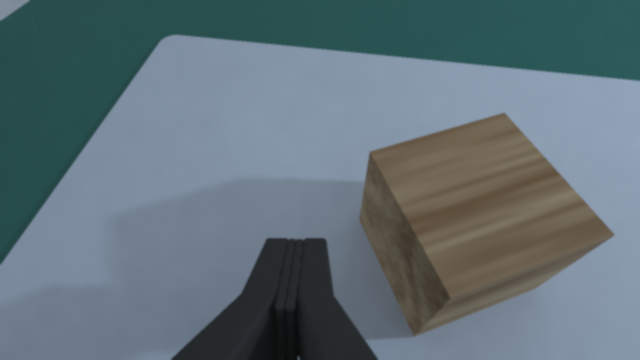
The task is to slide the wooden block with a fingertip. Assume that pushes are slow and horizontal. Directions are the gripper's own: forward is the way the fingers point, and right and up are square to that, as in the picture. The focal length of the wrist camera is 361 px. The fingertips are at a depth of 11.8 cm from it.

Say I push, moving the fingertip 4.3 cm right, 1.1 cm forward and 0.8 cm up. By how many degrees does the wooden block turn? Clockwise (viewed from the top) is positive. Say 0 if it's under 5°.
0
